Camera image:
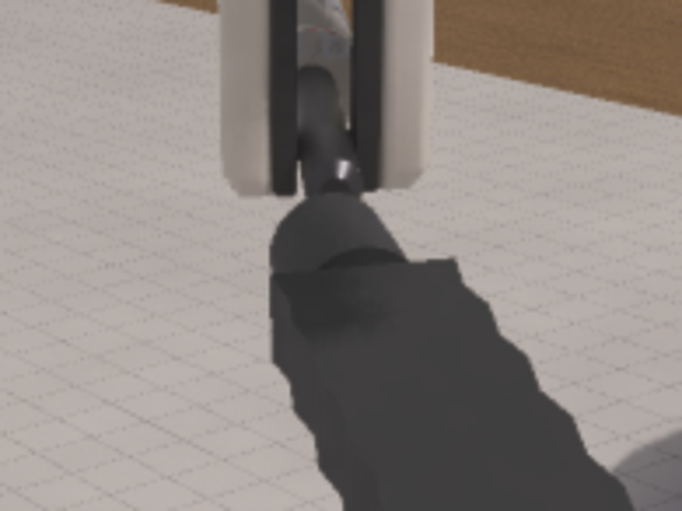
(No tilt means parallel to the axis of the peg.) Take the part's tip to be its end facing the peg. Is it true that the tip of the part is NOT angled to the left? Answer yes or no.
no
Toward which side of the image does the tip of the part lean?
Left
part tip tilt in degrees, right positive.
-6
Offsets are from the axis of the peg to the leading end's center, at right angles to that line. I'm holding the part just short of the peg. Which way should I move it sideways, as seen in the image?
Right.
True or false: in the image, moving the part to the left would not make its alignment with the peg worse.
False
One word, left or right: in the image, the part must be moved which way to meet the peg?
right
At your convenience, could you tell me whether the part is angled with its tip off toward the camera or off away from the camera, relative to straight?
Toward
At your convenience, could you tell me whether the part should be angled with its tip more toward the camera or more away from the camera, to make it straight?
Away
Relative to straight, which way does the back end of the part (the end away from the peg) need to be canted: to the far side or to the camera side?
Camera side
